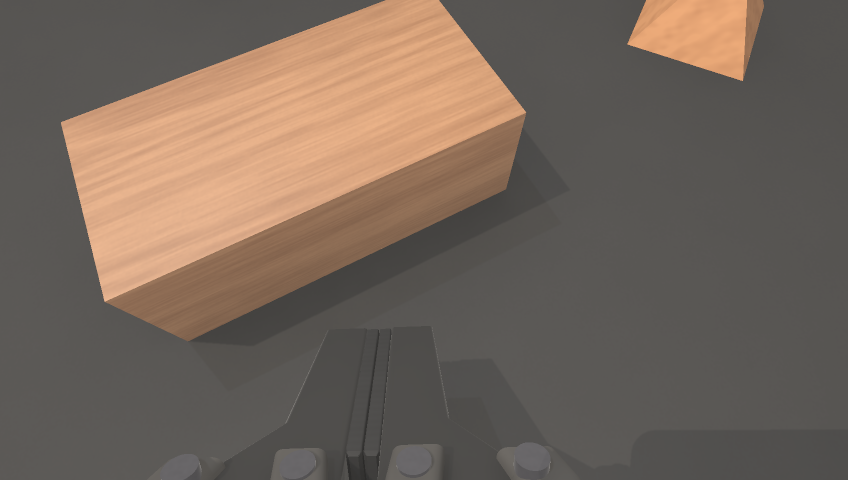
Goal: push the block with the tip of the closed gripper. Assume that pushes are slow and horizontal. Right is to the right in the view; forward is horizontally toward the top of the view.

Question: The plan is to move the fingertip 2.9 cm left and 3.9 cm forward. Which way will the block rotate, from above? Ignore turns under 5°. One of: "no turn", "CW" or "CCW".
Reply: CW

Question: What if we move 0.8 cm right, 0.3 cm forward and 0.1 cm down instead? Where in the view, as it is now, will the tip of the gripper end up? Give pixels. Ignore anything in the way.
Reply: [419, 335]

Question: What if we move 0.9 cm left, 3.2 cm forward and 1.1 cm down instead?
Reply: [354, 231]

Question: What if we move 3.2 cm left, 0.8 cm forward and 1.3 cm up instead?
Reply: [203, 288]

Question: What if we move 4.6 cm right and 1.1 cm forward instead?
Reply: [601, 296]

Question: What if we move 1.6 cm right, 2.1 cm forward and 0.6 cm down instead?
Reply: [453, 261]
